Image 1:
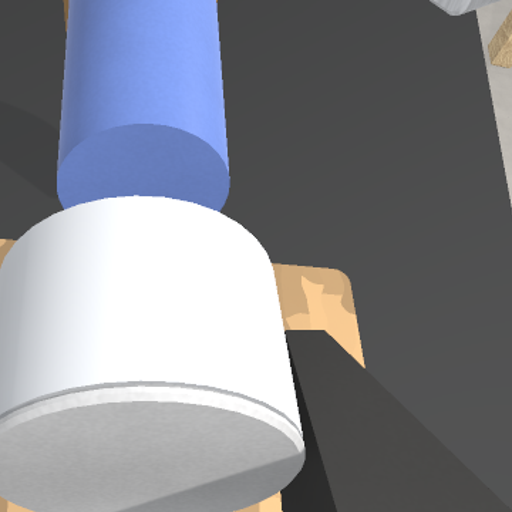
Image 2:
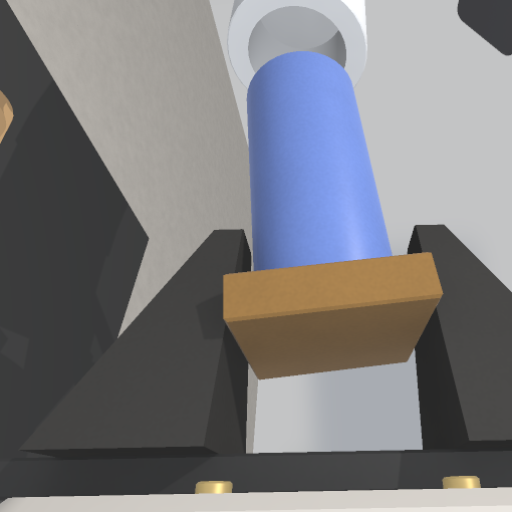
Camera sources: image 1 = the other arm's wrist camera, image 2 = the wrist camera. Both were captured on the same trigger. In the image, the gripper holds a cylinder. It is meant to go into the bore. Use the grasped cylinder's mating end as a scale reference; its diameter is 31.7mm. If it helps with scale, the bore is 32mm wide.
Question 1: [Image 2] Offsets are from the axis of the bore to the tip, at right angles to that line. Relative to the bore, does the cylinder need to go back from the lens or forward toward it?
Back from the lens, 1.9 mm.
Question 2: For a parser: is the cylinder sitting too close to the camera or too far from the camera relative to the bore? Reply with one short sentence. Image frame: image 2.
It is too close to the camera.
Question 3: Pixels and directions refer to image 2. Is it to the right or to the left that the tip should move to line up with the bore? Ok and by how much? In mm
left, 2.0 mm
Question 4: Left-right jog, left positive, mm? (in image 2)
2.0 mm
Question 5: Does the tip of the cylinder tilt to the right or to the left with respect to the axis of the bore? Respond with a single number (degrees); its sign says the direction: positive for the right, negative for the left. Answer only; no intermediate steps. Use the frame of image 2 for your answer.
-8
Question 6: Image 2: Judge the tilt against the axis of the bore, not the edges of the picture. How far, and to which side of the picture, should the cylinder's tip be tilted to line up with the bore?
8° to the right
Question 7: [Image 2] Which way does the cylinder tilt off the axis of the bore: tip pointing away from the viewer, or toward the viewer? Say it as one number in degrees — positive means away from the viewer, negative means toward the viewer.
2
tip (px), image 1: (142, 191)
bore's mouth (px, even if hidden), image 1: (135, 300)
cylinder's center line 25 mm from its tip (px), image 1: (142, 92)
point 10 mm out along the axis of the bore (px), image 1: (134, 255)
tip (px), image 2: (301, 102)
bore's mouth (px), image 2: (297, 56)
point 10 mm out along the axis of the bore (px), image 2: (296, 76)
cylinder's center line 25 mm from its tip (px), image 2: (309, 164)
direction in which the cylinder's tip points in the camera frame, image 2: [-0.12, -0.86, 0.49]
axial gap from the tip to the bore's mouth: 23.6 mm
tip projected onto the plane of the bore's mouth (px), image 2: (304, 51)
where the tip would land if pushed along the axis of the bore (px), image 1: (146, 291)
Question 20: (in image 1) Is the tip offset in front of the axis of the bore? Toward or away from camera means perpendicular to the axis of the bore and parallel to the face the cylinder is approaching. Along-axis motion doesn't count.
yes
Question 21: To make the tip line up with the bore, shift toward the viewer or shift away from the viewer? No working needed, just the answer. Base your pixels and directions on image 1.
away
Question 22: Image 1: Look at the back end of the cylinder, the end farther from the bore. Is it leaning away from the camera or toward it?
Toward it
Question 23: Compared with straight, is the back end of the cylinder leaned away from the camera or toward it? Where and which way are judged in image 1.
Toward the camera
